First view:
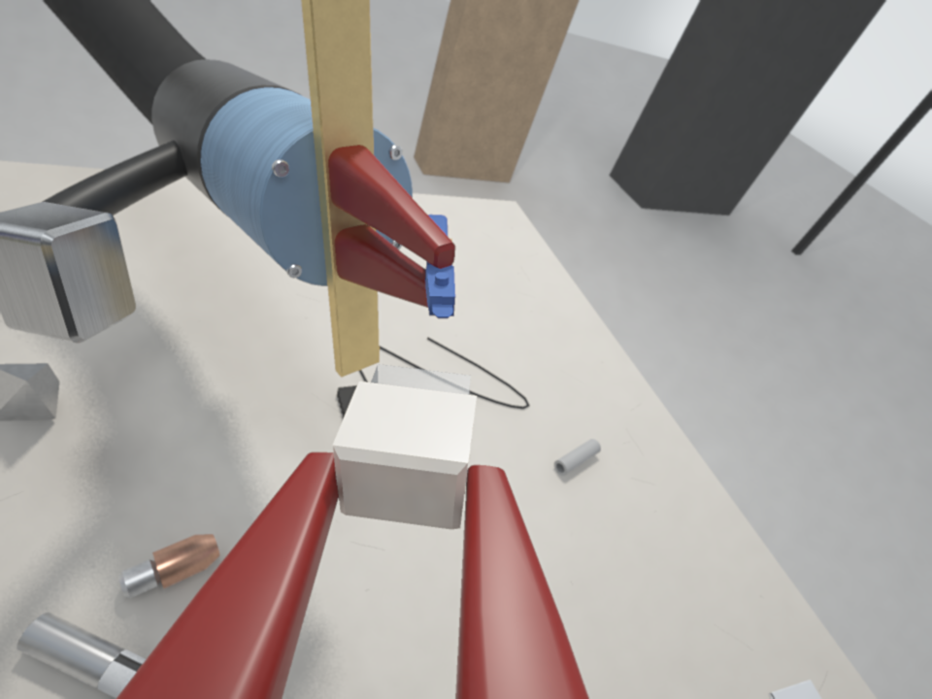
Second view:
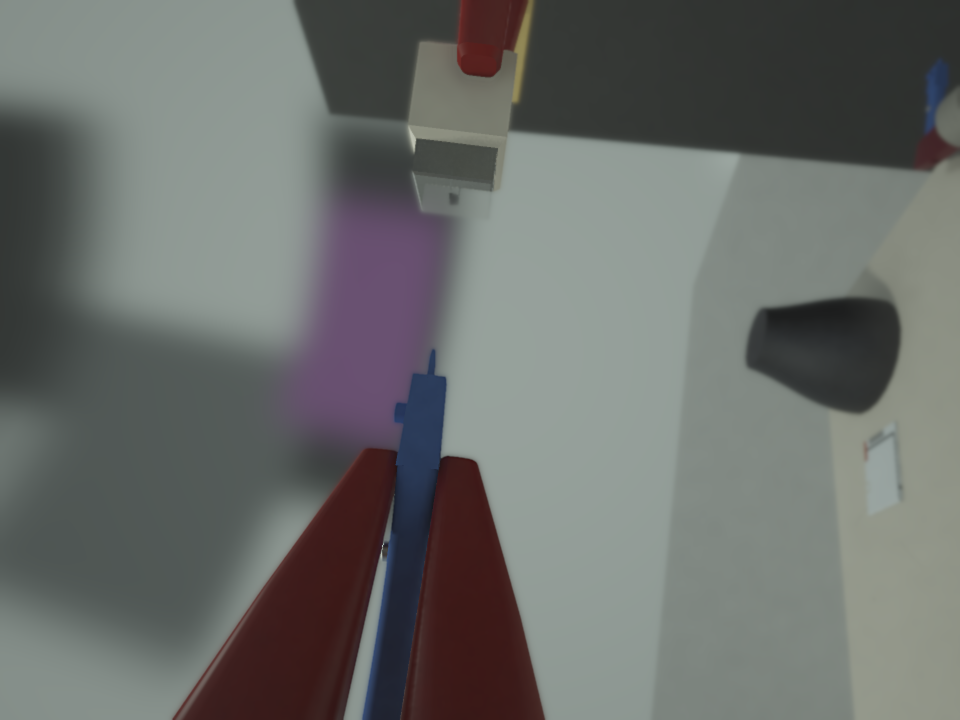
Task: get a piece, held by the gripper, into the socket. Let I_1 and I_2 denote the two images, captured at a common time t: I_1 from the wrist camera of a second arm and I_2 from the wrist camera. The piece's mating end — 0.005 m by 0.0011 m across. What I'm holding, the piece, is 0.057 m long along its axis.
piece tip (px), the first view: [443, 317]
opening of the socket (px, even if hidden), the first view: [423, 395]
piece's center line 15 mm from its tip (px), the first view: [440, 286]
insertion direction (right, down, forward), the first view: [-0.10, 0.58, -0.81]
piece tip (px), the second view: [434, 350]
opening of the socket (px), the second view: [453, 199]
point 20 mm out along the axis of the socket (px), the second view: [439, 305]
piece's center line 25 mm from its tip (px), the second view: [415, 495]
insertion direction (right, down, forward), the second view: [0.12, -0.99, 0.11]
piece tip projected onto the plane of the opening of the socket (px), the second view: [453, 199]
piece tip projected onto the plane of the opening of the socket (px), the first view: [423, 395]

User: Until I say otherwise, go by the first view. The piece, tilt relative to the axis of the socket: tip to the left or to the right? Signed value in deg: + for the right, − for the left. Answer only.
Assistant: 10

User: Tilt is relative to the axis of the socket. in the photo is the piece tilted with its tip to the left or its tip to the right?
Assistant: right

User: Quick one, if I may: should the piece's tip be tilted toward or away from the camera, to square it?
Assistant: Away

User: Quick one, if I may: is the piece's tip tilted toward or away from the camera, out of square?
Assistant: Toward

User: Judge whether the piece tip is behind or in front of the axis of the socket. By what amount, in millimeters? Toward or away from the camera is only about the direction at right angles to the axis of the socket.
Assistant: 0 mm

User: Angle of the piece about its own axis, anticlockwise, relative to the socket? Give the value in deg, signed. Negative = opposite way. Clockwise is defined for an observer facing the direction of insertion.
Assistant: 0

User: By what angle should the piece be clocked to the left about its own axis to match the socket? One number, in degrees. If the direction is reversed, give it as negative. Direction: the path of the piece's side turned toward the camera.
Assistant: 0
